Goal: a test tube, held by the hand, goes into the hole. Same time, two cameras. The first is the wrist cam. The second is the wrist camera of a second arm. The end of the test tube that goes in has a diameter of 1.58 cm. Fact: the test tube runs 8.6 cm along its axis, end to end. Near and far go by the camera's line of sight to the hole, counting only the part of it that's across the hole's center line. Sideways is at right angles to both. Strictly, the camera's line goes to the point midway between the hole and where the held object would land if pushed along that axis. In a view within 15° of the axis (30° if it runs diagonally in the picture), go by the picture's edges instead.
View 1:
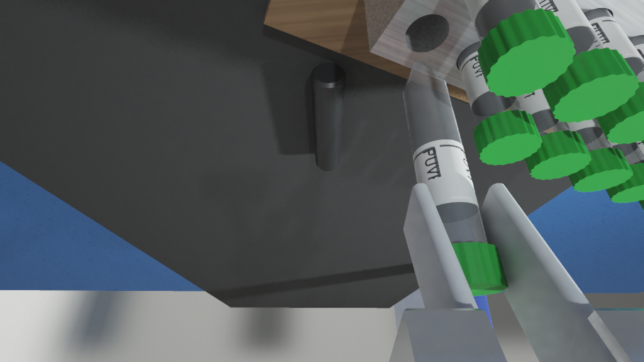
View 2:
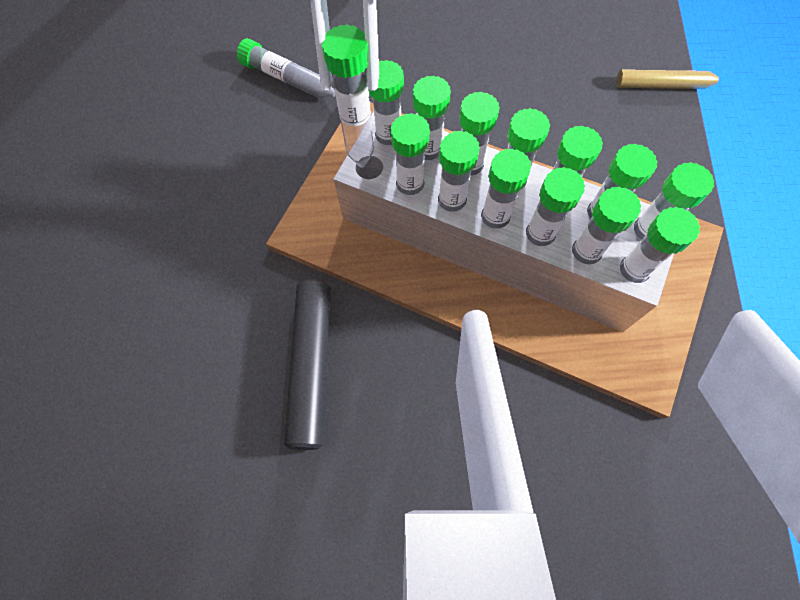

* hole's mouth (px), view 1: [426, 34]
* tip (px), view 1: [418, 64]
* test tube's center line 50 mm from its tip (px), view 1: [441, 173]
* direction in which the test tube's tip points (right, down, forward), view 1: [0.00, -0.87, 0.49]
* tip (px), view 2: [362, 164]
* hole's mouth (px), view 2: [369, 167]
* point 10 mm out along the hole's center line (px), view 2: [368, 157]
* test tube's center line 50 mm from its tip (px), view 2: [353, 102]
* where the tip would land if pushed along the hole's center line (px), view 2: [363, 175]
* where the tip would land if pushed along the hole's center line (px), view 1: [414, 46]

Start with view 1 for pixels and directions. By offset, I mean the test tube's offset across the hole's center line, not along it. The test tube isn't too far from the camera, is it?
Yes, it is.

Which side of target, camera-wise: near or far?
Far.

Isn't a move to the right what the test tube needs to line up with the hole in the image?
Yes

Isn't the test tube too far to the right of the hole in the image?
No
